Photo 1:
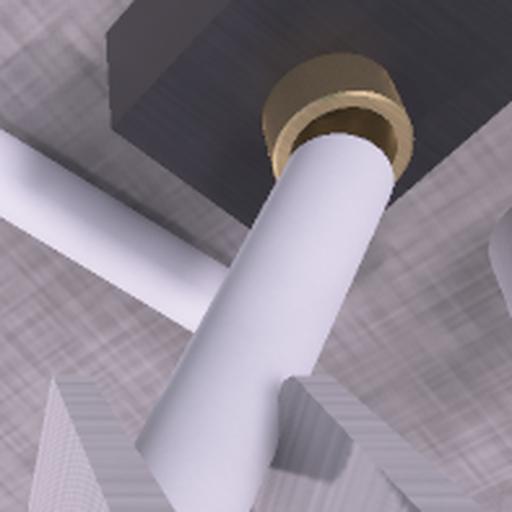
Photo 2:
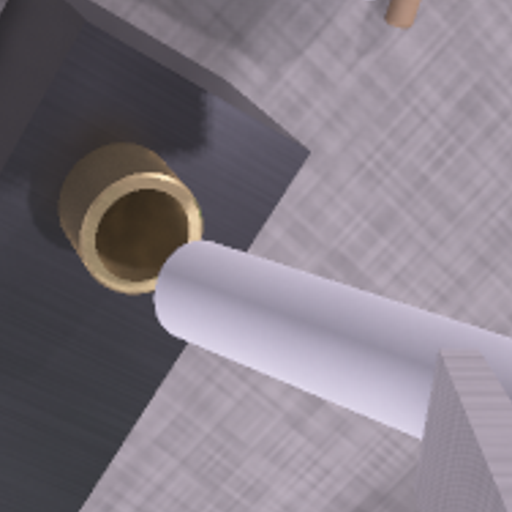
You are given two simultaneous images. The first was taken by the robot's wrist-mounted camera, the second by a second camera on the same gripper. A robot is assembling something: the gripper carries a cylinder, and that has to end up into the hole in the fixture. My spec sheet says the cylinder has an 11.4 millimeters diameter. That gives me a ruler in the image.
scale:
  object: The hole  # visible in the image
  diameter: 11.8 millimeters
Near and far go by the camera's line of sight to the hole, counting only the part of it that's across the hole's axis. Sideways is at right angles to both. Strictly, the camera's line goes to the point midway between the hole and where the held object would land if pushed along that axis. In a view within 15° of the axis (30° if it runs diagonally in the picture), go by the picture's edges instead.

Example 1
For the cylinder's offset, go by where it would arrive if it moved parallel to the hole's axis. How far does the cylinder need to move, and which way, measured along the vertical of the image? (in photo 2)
2 mm toward the top
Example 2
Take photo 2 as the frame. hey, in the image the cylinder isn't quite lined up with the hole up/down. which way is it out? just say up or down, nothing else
down
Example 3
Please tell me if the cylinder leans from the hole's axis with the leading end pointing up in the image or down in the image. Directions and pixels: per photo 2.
Down
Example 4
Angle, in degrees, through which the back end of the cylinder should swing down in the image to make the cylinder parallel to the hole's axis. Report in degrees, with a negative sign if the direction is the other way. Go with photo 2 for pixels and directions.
7
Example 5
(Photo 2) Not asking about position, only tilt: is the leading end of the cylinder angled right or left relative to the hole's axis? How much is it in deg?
19 degrees left
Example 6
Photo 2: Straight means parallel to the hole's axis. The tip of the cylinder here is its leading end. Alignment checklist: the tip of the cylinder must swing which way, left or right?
right
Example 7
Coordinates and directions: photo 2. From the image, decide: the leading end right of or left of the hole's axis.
Right
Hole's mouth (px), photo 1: x=342, y=153
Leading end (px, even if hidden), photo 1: x=341, y=172
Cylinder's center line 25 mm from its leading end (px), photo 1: x=280, y=294
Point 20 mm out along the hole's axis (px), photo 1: x=370, y=234
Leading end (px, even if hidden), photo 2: x=186, y=286
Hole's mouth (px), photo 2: x=142, y=236
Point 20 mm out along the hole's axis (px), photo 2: x=193, y=302
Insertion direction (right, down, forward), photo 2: [-0.22, -0.49, 0.84]
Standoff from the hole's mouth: 10 mm
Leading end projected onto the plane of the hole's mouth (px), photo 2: x=160, y=252
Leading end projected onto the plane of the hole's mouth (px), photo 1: x=328, y=133
